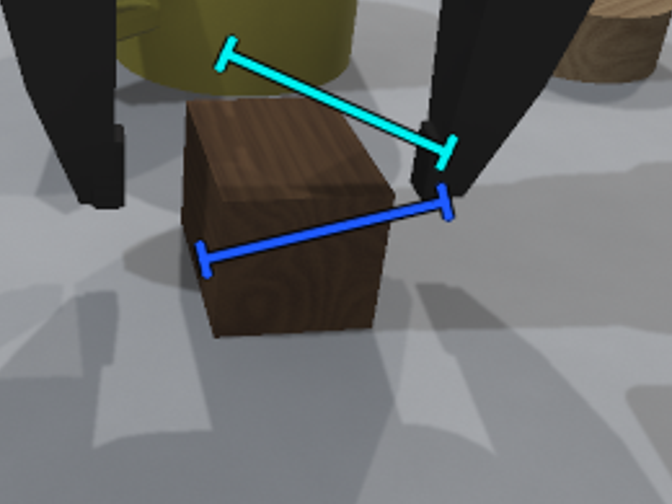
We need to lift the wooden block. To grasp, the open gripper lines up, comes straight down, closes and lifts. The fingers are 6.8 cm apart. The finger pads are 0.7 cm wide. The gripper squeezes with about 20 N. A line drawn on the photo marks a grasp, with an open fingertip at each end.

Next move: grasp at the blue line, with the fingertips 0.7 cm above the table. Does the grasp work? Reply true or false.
false
